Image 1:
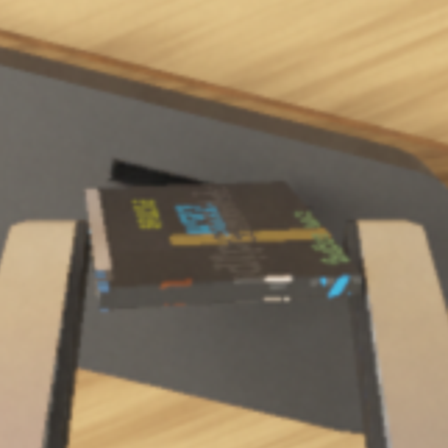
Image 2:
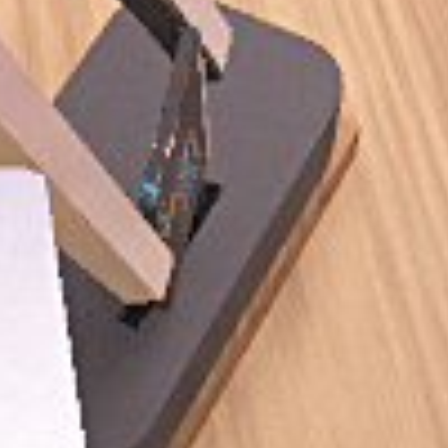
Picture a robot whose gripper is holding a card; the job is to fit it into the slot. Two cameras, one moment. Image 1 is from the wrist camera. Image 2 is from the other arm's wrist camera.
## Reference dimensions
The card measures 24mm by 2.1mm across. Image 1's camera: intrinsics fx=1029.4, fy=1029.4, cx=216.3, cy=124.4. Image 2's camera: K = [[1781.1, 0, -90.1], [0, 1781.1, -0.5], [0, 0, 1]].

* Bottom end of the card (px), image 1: [186, 192]
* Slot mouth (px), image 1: [210, 194]
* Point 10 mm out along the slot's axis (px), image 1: [209, 216]
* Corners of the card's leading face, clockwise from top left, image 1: [85, 188], [284, 180], [284, 197], [85, 205]
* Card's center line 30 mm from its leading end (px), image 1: [229, 284]
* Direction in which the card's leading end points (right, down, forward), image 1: [-0.16, -0.22, 0.96]
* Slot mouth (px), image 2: [171, 252]
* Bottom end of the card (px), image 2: [182, 227]
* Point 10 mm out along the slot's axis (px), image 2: [174, 210]
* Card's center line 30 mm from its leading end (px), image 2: [170, 121]
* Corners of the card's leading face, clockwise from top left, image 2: [193, 145], [209, 148], [170, 313], [154, 309]
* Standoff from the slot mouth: 2.1 mm
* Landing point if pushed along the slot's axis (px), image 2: [182, 235]
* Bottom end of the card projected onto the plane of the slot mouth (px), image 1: [187, 188]
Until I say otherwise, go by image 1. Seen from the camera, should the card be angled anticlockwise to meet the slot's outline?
No
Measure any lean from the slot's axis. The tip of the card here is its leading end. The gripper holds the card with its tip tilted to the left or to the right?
The tip is tilted to the left.
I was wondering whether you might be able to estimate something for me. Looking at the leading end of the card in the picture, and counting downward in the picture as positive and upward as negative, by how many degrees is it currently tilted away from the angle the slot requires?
-3°
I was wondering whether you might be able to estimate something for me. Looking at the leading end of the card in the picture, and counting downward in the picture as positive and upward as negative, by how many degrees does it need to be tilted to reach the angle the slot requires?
+3°
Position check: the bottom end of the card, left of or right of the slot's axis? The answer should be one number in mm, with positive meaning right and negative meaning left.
-2.8
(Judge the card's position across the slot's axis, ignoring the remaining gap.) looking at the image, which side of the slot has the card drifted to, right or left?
left
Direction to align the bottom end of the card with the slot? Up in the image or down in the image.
Down
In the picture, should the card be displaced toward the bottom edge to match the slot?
Yes
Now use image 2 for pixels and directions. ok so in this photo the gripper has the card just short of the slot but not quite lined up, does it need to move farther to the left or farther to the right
farther to the left
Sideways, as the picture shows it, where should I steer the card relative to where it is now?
Further left
